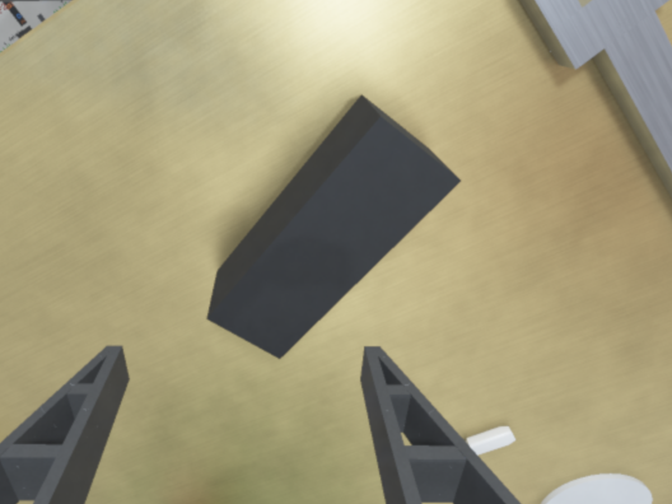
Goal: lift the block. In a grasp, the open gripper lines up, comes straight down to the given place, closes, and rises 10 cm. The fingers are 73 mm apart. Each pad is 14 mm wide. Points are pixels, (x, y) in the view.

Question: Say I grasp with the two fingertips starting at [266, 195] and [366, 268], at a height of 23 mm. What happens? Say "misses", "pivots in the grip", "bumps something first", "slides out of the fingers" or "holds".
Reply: holds
